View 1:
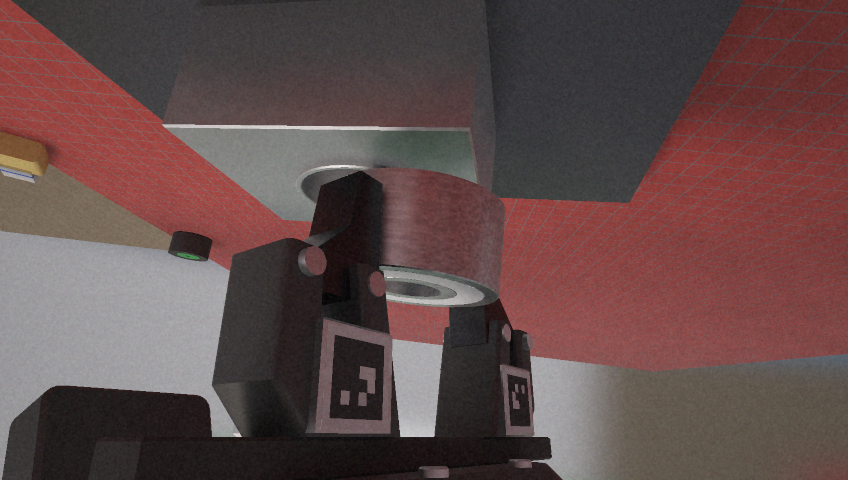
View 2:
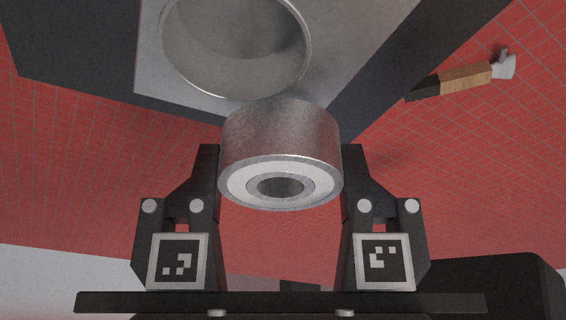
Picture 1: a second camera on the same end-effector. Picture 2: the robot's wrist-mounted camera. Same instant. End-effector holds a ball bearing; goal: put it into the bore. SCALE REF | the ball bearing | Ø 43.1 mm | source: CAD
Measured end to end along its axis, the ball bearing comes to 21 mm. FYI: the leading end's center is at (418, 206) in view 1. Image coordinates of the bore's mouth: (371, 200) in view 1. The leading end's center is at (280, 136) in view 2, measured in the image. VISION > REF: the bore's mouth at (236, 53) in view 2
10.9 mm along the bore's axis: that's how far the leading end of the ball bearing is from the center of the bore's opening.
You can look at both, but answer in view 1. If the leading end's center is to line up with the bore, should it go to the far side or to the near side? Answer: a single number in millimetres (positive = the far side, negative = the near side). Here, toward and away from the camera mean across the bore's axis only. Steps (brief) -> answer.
View 1: leading end at (418, 206), bore at (371, 200)
View 2: leading end at (280, 136), bore at (236, 53)
Let g be the gap along the axis, d the offset away from view 1's camera, and s the offset to the right in view 1
s ≈ 13.2 mm
In view 1 it looks -0.6 mm out along the axis: 0.94 g + 0.35 d - 0.02 s = -0.6
In view 2 it looks 19.4 mm across the axis (right is positive): -0.87 d - 0.5 s = 19.4
Solving: g = 10.8 mm, d = -29.9 mm
Answer: +29.9

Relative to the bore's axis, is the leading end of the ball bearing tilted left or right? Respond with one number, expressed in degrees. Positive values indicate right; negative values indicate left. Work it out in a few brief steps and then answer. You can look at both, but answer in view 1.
Leading end at (418, 206)
20 mm back along its center line: (408, 284)
If it were straight, that would be at (408, 284)
The difference has a component of 0.0 px left
At about 4.19 px/mm, that's 0.0 / 4.19 = 0.0 mm
Its back end leans asin(0.0 / 20) = 0° that way
Answer: 0
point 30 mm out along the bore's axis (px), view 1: (356, 294)
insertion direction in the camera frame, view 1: [0.12, -0.95, 0.29]
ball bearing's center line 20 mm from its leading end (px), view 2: (280, 184)
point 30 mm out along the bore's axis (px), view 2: (228, 132)
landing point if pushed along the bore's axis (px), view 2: (280, 113)
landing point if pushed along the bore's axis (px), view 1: (423, 166)
